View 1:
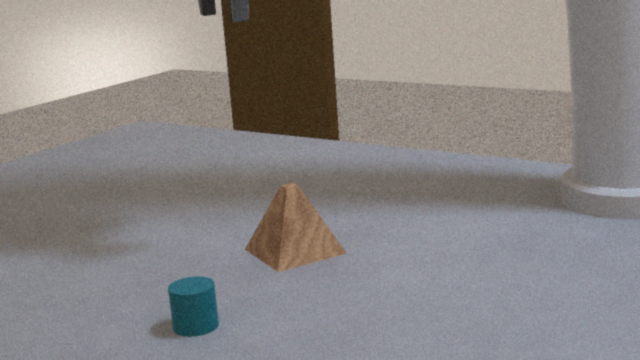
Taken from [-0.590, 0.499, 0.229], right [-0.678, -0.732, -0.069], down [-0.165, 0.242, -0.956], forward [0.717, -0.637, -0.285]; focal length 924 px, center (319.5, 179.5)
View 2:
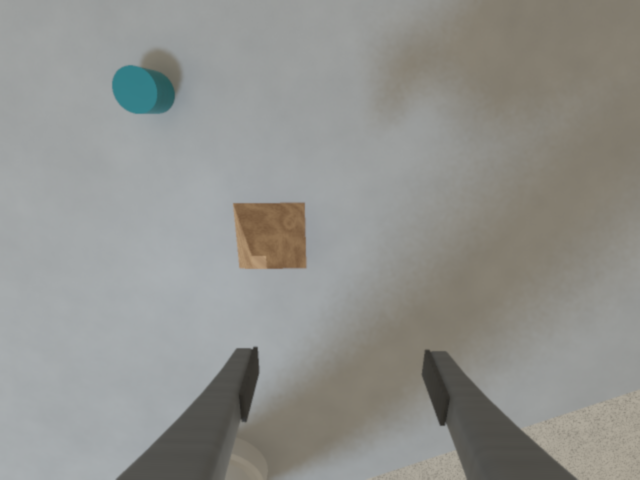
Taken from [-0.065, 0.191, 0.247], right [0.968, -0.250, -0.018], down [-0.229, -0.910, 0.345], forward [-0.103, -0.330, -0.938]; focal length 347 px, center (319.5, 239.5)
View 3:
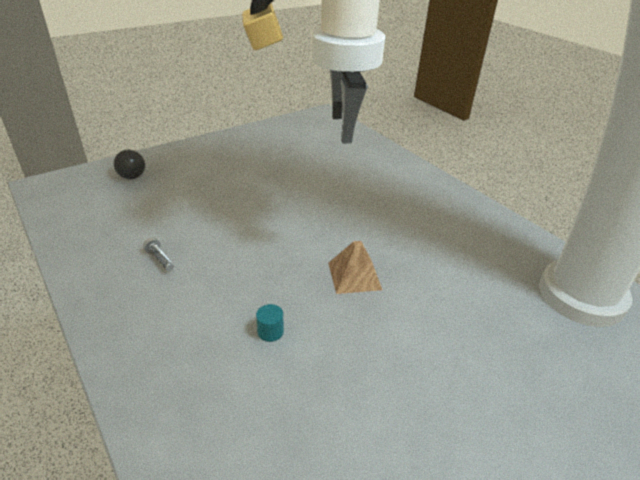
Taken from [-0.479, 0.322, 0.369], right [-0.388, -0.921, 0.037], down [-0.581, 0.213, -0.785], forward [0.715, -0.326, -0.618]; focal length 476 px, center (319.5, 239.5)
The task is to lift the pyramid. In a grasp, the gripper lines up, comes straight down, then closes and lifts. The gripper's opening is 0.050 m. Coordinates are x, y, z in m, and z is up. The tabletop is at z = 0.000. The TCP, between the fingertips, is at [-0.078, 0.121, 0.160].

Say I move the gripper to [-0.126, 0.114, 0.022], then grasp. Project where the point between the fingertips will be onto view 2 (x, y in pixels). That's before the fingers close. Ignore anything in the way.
[268, 249]

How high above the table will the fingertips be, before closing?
0.022 m

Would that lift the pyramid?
Yes.
